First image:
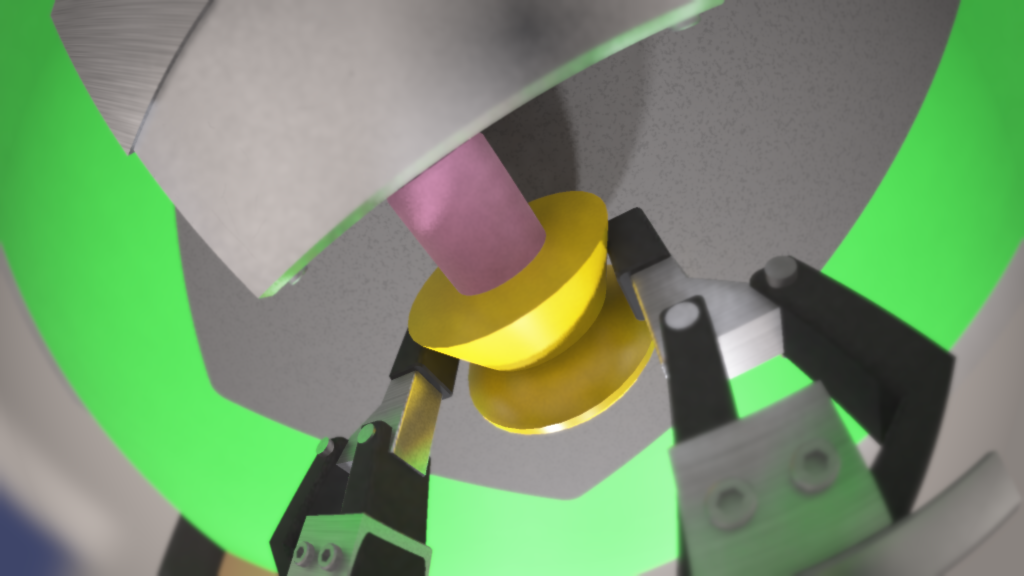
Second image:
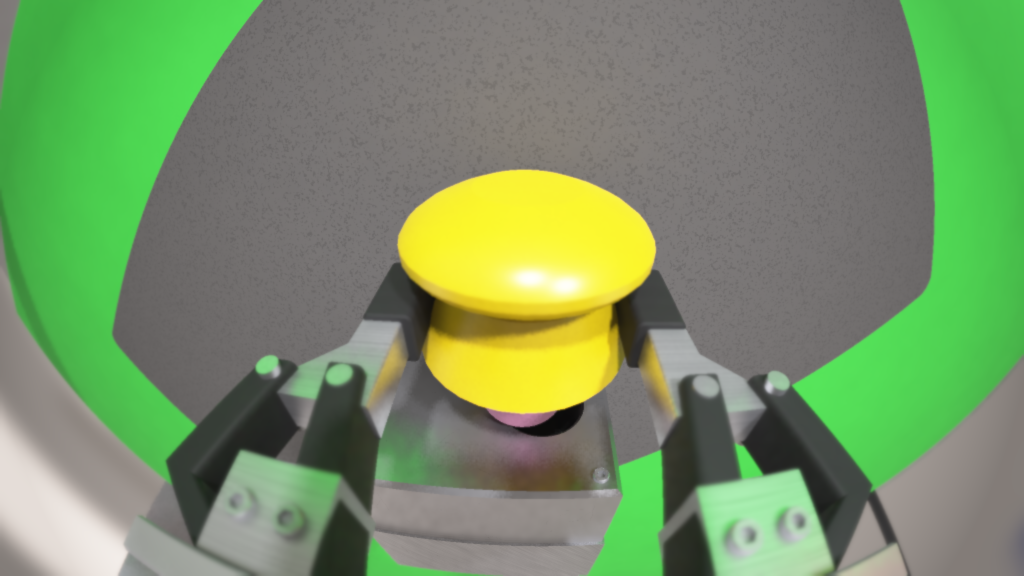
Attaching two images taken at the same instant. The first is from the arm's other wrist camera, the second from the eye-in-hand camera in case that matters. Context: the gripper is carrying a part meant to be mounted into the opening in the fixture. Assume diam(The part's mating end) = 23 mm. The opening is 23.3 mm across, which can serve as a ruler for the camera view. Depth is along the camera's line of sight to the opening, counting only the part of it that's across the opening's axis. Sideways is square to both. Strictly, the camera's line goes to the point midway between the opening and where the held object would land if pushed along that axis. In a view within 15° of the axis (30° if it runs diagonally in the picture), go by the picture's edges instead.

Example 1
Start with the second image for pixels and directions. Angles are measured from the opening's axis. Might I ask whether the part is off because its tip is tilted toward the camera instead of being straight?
No
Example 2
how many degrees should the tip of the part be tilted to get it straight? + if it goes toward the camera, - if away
+2.0°
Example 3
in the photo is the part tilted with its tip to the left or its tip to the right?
left
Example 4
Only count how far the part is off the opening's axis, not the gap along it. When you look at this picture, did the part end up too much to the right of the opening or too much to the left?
left
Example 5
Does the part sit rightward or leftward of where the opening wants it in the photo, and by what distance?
Leftward, 6 mm
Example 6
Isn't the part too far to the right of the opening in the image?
No
